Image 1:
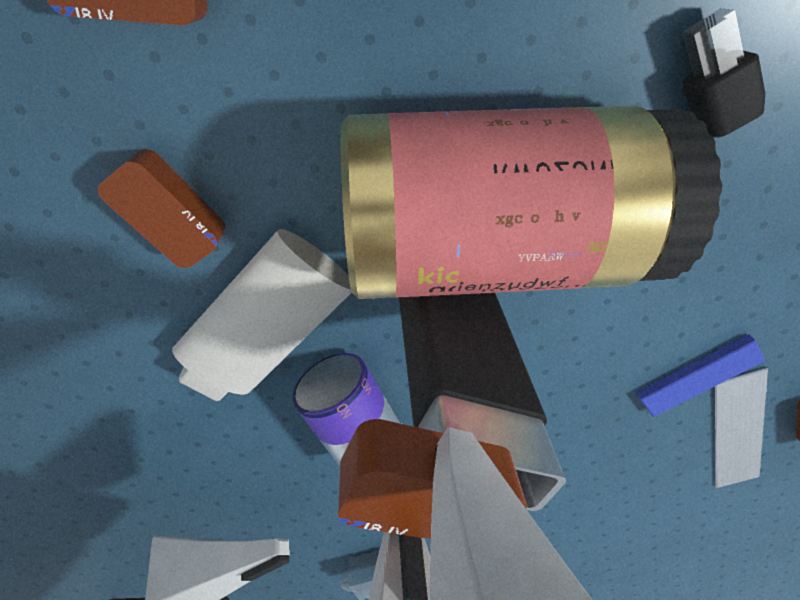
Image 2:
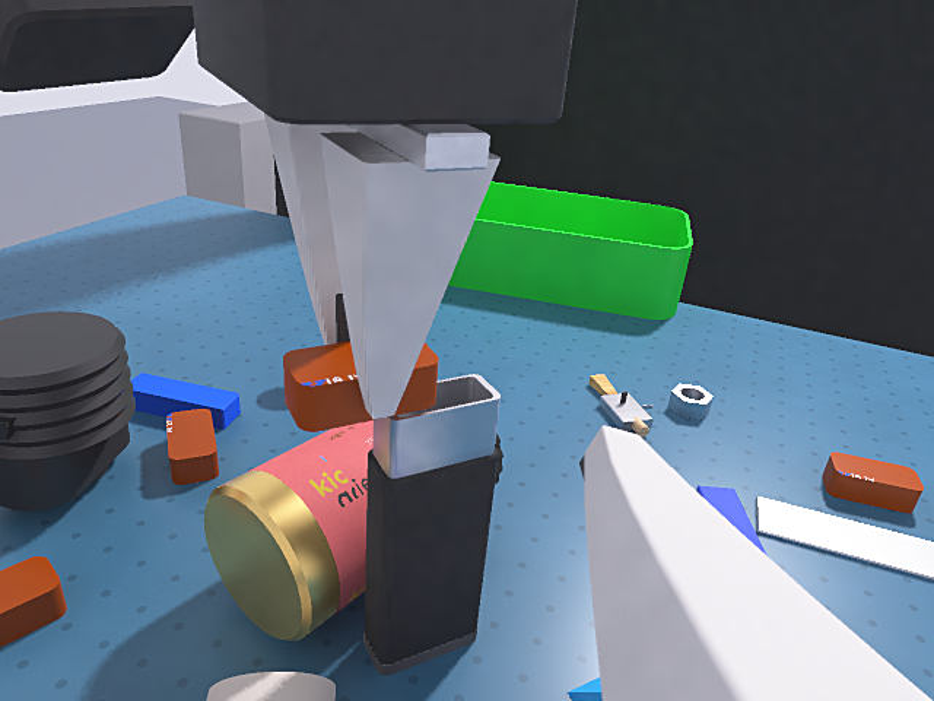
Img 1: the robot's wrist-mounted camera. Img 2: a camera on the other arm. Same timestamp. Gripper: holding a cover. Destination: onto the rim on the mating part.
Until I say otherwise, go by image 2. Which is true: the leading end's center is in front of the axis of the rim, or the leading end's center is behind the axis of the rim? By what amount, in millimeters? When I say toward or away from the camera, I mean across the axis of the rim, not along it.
In front, 4.8 mm
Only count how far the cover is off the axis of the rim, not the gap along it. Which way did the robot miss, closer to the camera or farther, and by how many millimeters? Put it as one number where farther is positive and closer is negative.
-4.8 mm
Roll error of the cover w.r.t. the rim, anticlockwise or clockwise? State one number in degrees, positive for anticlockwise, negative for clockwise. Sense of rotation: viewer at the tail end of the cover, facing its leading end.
0
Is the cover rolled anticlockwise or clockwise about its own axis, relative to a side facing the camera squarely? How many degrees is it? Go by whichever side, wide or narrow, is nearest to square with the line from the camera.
Anticlockwise, 21°
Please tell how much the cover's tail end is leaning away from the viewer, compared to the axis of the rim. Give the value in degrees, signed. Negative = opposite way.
0
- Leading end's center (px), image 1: [426, 458]
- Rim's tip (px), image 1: [496, 484]
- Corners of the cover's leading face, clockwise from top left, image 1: [363, 414], [517, 448], [479, 496], [335, 468]
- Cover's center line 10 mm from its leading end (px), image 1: [431, 498]
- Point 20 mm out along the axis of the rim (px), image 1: [518, 568]
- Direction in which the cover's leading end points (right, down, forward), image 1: [-0.07, -0.57, 0.82]
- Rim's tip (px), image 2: [438, 395]
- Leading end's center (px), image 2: [361, 401]
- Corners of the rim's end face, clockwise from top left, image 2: [371, 393], [478, 373], [503, 397], [392, 421]
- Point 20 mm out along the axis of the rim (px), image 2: [443, 328]
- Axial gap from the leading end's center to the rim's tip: 0.2 mm
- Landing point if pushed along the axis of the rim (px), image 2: [361, 402]
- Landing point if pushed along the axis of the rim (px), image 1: [426, 458]
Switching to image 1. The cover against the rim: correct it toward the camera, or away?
away
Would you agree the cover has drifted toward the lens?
Yes
